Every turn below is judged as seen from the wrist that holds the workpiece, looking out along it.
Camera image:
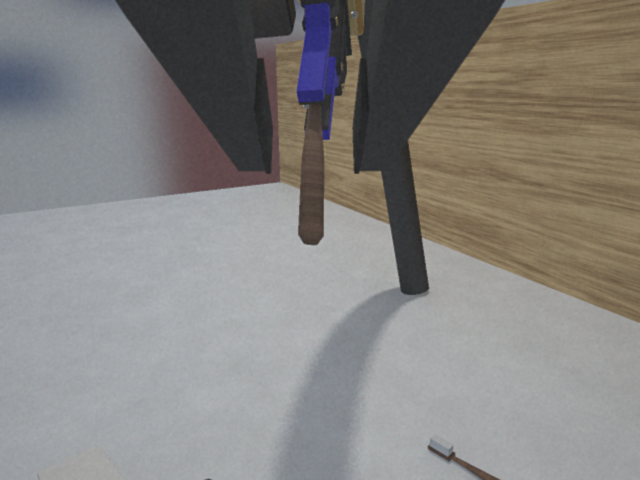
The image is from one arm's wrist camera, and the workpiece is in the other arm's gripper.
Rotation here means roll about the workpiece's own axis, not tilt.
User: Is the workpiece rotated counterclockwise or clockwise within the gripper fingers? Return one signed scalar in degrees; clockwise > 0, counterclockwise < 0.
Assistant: -17
